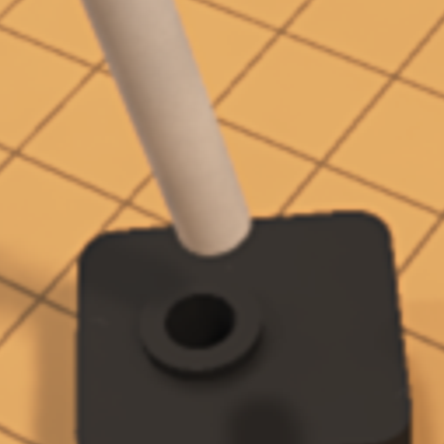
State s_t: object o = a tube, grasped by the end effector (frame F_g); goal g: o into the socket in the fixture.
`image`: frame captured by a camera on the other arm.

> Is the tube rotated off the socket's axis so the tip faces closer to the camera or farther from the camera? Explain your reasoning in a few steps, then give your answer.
Tip at (214, 224)
50 mm back along its center line: (138, 27)
If it were straight, that would be at (181, 2)
The difference has a component of 15.3 px closer to the camera
At about 4.51 px/mm, that's 15.3 / 4.51 = 3.4 mm
Its upper end leans asin(3.4 / 50) = 4° that way, so its tip points farther from the camera
So: farther

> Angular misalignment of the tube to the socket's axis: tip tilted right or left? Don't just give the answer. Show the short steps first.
Tip at (214, 224)
50 mm back along its center line: (138, 27)
If it were straight, that would be at (181, 2)
The difference has a component of 47.2 px left
At about 6.68 px/mm, that's 47.2 / 6.68 = 7.1 mm
Its upper end leans asin(7.1 / 50) = 8° that way, so its tip points right
So: right

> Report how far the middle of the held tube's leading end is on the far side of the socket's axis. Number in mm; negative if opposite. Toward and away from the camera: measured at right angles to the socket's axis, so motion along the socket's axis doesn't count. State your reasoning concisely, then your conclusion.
Tip at (214, 224), socket at (200, 321)
Gap along the axis ≈ 28.2 mm
Pushed straight in, it lands at (229, 326)
Its miss has a component of 9.7 px closer to the camera
Scale that way ≈ 4.22 px/mm
Offset = 9.7 / 4.22 = 2.3 mm
So: -2.3

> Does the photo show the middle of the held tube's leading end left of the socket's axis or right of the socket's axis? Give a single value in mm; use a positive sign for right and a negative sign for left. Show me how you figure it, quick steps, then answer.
Tip at (214, 224), socket at (200, 321)
Gap along the axis ≈ 28.2 mm
Pushed straight in, it lands at (229, 326)
Its miss has a component of 27.4 px right
Scale that way ≈ 5.44 px/mm
Offset = 27.4 / 5.44 = 5.0 mm
So: 5.0

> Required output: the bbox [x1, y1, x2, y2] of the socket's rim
[164, 293, 236, 349]

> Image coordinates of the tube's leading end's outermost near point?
(219, 253)

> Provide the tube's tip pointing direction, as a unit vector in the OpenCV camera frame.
[0.21, 0.51, 0.83]
